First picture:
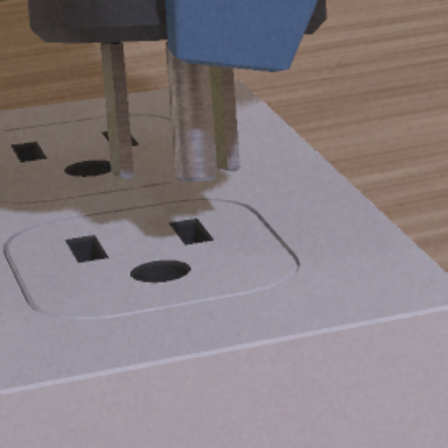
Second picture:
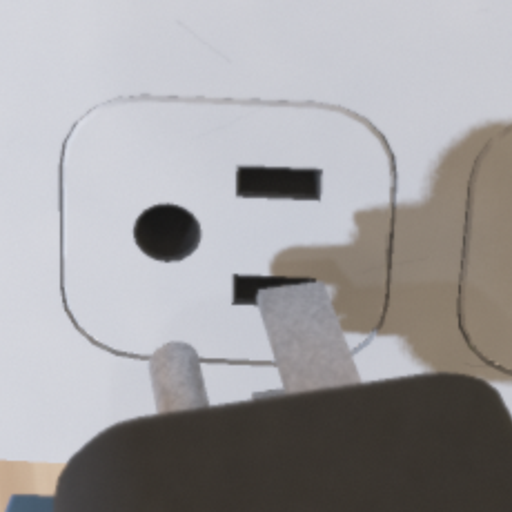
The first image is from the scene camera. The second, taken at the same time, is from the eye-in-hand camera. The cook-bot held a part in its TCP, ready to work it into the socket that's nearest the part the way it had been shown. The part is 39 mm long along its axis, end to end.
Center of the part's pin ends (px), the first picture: [185, 176]
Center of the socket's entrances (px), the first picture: [149, 254]
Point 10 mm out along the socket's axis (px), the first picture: [139, 174]
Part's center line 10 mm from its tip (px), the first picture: [178, 90]
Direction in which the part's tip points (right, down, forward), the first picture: [0.04, 0.98, 0.21]
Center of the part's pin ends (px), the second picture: [233, 348]
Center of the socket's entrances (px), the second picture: [225, 235]
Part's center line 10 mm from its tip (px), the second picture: [259, 445]
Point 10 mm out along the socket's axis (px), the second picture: [225, 310]
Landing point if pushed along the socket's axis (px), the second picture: [233, 282]
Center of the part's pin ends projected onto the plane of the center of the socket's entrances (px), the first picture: [193, 244]

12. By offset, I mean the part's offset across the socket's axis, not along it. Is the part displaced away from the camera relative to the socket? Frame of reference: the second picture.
Yes

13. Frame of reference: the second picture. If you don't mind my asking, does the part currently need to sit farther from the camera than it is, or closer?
closer

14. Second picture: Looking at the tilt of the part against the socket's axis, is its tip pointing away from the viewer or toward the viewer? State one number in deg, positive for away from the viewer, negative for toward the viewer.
-5

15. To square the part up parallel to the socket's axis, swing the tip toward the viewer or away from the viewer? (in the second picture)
Away

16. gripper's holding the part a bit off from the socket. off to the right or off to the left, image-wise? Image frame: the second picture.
to the right

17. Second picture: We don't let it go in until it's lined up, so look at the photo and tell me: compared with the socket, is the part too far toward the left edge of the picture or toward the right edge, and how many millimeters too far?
Toward the right edge, 0.8 mm

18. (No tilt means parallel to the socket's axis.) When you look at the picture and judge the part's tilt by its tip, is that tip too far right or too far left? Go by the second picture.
The tip is too far left.

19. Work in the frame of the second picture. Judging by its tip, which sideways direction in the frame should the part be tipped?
Right

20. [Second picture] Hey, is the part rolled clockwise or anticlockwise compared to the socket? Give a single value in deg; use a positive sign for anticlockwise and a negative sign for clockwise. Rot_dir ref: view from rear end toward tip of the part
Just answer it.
0

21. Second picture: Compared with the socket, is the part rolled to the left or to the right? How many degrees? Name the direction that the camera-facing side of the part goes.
0 degrees
